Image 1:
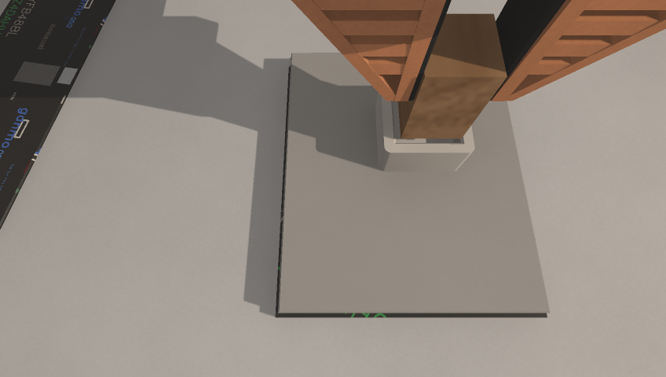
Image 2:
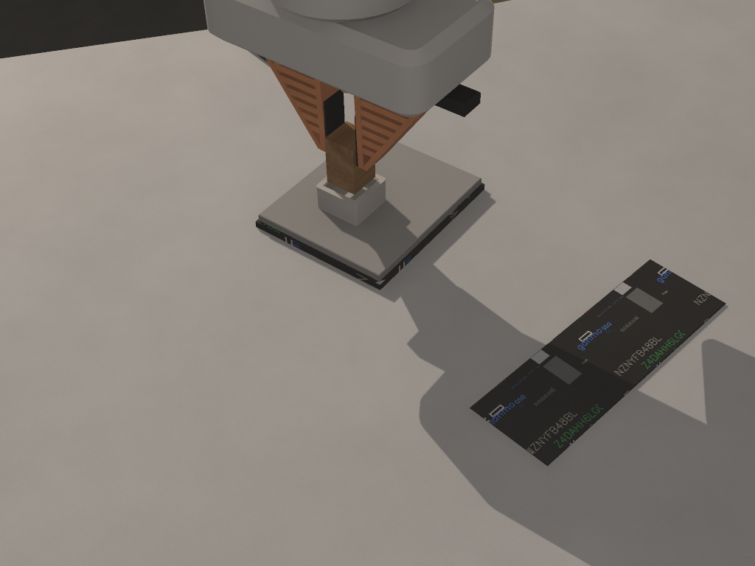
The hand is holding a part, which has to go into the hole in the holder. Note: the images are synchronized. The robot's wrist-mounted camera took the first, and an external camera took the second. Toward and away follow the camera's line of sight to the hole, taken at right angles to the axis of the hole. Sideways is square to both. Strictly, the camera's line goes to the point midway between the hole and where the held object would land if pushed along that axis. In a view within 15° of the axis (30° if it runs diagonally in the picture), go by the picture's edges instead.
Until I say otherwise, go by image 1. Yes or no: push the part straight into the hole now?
Yes. It's lined up and straight, so push it straight in.
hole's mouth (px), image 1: (426, 113)
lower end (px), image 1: (428, 112)
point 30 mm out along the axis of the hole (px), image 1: (468, 23)
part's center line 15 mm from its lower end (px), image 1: (446, 74)
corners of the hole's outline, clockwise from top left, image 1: (392, 86), (453, 86), (461, 141), (396, 141)
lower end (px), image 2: (351, 179)
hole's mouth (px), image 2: (351, 182)
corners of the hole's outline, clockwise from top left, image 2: (324, 185), (347, 166), (377, 179), (354, 199)
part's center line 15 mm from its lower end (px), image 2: (350, 152)
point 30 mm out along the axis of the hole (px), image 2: (348, 127)
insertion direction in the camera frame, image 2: [0.02, 0.71, 0.70]
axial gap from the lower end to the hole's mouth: 1.3 mm
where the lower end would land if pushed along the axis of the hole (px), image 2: (351, 181)
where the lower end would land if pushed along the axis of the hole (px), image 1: (426, 115)
